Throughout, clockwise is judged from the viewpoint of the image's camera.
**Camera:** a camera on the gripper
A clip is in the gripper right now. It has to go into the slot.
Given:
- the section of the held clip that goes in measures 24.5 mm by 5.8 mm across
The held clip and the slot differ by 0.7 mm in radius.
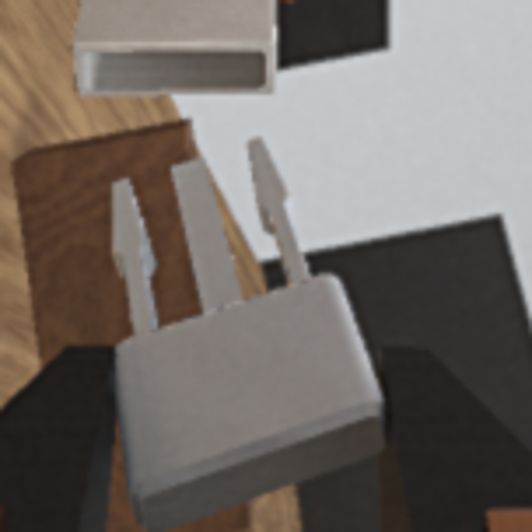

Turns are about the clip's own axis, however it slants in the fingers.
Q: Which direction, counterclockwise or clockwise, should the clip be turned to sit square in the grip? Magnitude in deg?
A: Clockwise, 11 degrees
